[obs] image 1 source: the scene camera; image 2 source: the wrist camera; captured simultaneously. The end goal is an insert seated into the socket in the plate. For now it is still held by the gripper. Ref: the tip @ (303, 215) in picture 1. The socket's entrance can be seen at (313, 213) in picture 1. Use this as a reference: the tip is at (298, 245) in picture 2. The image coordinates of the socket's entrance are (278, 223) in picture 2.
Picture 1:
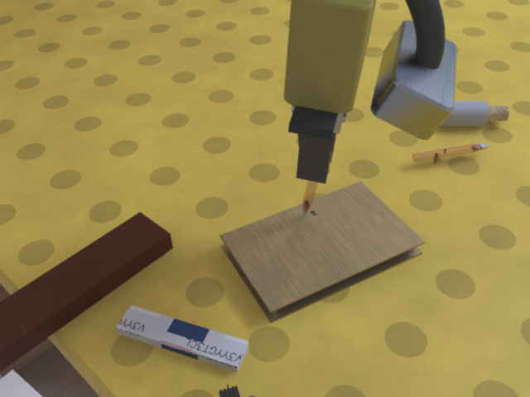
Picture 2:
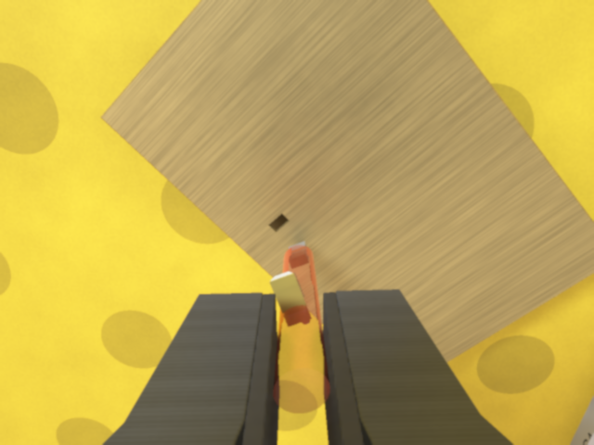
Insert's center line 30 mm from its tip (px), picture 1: (311, 186)
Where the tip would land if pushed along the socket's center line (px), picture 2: (298, 243)
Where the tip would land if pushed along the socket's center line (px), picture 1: (303, 216)

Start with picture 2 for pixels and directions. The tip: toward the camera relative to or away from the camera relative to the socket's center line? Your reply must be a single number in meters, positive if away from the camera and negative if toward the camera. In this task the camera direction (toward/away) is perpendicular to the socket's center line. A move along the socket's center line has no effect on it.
0.0050

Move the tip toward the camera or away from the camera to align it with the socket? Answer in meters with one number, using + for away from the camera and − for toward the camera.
-0.0050

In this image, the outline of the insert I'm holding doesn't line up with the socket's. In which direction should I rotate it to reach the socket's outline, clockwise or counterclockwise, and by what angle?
Counterclockwise, 22°.

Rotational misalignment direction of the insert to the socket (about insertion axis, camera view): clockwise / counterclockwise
clockwise
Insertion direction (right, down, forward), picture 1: [0.03, 0.75, 0.66]
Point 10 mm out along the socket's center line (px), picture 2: (275, 239)
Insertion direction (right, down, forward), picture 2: [0.06, -0.40, 0.91]

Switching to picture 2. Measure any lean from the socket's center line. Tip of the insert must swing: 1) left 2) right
2

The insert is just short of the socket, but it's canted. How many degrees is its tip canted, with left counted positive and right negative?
+2°

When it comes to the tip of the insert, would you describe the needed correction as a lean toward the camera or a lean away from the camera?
Toward

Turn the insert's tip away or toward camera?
toward

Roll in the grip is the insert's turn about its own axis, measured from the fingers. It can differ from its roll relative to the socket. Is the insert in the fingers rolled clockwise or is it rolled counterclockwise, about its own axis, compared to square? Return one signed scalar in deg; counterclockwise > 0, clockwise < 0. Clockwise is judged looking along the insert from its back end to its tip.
19
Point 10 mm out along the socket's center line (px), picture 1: (313, 202)
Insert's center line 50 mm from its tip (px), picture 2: (300, 336)
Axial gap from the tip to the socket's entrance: 0.0011 m

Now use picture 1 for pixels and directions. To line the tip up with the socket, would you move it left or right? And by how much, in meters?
Right, 0.0068 m

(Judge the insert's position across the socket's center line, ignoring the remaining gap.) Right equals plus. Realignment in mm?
6.8 mm
